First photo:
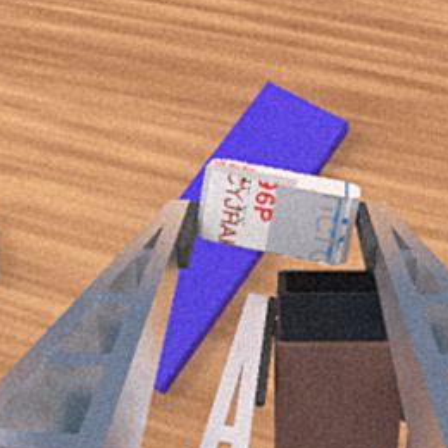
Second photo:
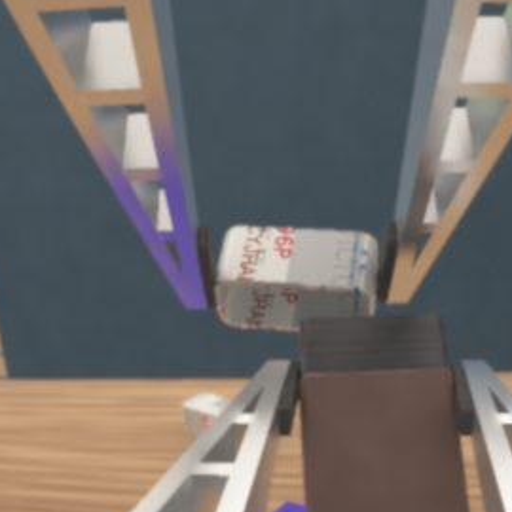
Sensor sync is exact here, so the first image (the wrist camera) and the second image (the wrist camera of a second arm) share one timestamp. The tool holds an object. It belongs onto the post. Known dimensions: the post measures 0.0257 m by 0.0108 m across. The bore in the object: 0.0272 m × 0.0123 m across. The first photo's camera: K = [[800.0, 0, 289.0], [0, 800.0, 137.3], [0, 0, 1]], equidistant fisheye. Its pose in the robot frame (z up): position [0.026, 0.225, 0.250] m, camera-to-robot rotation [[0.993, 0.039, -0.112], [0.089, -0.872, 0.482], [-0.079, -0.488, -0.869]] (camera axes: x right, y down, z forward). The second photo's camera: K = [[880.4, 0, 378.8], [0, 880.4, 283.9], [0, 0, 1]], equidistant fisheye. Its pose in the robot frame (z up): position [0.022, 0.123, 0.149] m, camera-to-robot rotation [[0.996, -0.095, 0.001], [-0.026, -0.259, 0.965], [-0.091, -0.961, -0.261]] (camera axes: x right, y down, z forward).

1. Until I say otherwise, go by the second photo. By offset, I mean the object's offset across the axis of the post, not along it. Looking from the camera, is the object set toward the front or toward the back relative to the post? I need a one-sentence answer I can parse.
It is set toward the back.
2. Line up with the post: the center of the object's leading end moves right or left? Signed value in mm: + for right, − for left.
14
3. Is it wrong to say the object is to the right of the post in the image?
Yes
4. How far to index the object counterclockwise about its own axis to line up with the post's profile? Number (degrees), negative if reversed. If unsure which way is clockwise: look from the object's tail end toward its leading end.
6
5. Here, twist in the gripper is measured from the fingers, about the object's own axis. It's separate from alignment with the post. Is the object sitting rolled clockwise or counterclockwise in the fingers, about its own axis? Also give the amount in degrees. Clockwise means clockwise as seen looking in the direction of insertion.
Clockwise, 5°
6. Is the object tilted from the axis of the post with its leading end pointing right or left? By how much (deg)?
Left, 9°
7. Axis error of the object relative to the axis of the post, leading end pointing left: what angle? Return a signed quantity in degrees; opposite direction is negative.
9
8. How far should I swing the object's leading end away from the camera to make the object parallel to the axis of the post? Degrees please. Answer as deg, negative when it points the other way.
9
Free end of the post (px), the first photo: [341, 281]
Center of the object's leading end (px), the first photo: [272, 242]
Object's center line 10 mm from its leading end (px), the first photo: [281, 194]
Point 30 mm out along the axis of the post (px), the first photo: [346, 136]
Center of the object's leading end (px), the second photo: [293, 308]
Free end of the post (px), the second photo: [369, 329]
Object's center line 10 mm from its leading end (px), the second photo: [300, 268]
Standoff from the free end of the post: 7 mm
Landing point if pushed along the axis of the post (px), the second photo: [294, 340]
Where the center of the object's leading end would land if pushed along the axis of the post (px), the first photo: [272, 273]
